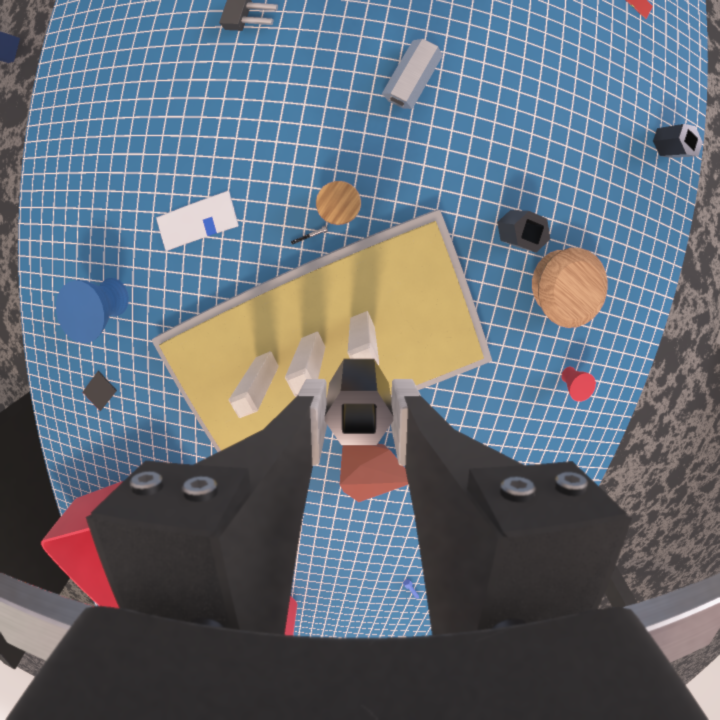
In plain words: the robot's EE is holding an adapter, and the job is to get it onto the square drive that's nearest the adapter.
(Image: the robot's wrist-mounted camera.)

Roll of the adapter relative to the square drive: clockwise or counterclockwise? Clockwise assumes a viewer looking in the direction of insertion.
Clockwise
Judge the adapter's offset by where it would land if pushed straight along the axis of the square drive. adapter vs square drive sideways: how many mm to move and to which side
2.2 mm, right
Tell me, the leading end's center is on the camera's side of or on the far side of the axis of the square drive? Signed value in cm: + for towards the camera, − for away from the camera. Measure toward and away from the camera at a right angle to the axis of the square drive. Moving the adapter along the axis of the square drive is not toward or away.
-0.22
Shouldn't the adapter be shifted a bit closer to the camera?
Yes
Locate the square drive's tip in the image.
(363, 359)
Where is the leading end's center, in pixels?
(359, 382)
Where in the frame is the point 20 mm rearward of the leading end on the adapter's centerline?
(359, 402)
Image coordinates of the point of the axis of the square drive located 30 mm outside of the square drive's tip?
(364, 384)
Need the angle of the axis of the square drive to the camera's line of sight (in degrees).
20.9
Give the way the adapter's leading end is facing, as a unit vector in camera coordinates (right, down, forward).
[0.01, -0.35, 0.94]
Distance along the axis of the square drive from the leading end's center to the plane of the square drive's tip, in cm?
2.34 cm
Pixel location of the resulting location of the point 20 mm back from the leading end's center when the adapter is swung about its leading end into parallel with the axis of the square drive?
(359, 402)
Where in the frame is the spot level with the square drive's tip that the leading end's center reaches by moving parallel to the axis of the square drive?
(359, 363)
